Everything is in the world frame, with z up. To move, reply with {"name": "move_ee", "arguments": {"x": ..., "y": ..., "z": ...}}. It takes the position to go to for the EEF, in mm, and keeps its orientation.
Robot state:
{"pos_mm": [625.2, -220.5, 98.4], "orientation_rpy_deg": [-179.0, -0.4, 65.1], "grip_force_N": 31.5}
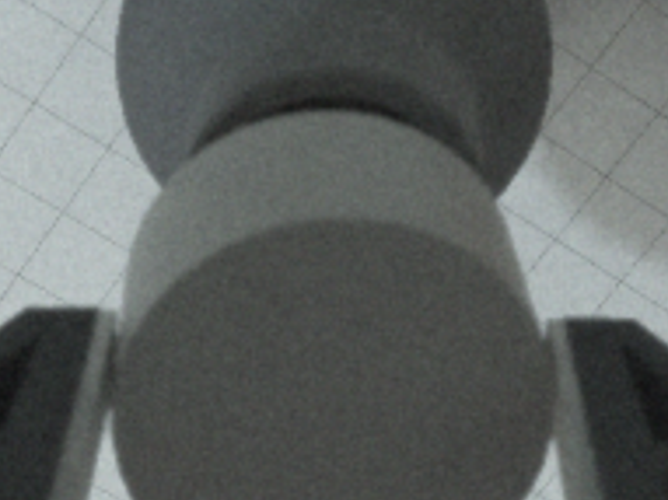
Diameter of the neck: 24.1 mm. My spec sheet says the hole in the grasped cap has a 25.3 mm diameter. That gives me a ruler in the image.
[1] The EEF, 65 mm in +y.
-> {"name": "move_ee", "arguments": {"x": 625.2, "y": -155.5, "z": 98.4}}

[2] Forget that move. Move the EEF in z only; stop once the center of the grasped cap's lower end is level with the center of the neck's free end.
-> {"name": "move_ee", "arguments": {"x": 625.2, "y": -220.5, "z": 87.8}}
